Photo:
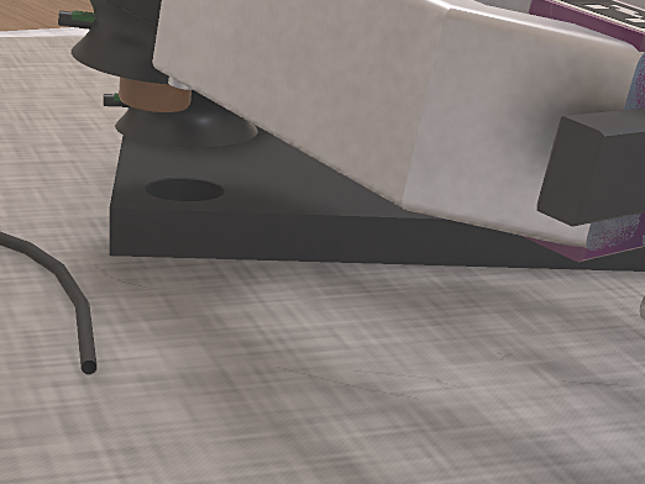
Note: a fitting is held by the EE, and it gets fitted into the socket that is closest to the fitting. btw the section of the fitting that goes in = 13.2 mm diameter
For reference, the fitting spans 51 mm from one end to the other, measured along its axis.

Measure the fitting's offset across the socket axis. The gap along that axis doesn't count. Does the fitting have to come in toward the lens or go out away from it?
out
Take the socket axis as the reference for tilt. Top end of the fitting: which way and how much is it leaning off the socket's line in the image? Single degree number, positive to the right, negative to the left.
4°
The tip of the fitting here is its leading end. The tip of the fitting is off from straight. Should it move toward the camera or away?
toward
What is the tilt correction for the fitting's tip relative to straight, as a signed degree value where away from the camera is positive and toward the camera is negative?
-2°
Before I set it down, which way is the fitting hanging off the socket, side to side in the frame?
Left
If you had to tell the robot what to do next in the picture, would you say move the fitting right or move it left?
I'd say move it right.
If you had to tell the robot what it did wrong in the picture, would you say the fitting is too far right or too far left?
I'd say it's too far left.
